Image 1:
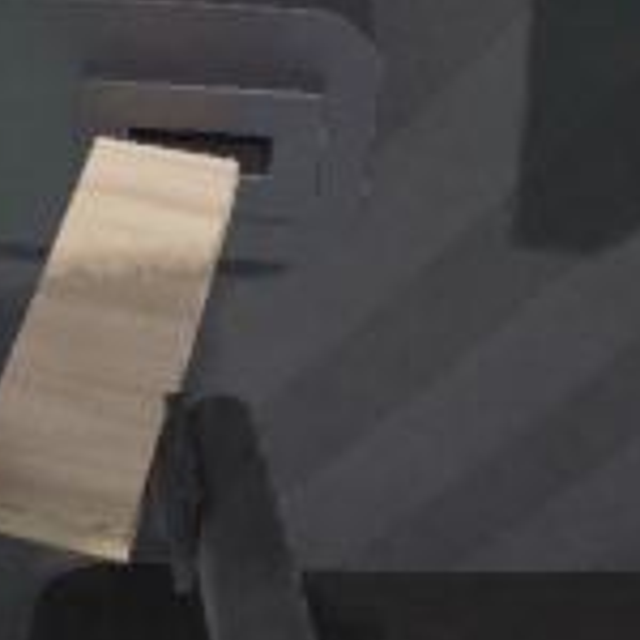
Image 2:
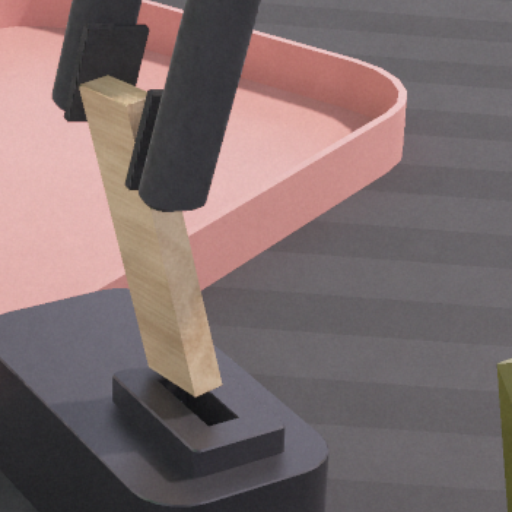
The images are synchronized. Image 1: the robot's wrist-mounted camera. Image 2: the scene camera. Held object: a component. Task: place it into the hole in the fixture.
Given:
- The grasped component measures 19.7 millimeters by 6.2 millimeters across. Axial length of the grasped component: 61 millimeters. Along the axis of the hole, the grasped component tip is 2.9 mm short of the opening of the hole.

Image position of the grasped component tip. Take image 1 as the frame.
(167, 165)
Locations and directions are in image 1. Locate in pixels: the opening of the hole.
(198, 153)
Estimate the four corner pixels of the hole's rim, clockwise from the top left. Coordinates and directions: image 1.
(127, 128), (272, 137), (268, 177), (126, 168)
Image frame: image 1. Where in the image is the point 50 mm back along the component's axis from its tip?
(68, 451)
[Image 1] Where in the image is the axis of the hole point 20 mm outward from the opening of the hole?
(193, 237)
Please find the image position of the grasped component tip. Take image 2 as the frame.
(185, 376)
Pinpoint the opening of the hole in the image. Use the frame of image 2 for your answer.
(197, 398)
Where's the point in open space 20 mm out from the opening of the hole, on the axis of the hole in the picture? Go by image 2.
(199, 309)
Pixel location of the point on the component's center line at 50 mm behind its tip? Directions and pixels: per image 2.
(129, 143)
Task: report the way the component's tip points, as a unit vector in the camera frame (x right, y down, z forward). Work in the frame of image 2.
[0.15, 0.86, 0.48]
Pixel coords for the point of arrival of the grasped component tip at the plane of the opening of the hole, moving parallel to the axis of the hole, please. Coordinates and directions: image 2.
(184, 389)
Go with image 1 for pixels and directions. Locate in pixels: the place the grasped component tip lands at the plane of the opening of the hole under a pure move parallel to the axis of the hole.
(168, 153)
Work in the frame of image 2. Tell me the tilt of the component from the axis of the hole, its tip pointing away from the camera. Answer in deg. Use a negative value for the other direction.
-3
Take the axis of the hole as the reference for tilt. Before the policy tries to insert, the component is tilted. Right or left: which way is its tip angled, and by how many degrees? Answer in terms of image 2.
Right, 13 degrees
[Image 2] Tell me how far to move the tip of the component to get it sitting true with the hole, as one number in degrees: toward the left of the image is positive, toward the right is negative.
13°
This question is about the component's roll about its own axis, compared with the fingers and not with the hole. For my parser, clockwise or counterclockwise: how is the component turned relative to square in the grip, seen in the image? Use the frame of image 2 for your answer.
counterclockwise
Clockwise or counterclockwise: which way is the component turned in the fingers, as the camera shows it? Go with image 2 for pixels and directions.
counterclockwise
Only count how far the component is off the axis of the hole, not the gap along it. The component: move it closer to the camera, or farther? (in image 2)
Closer
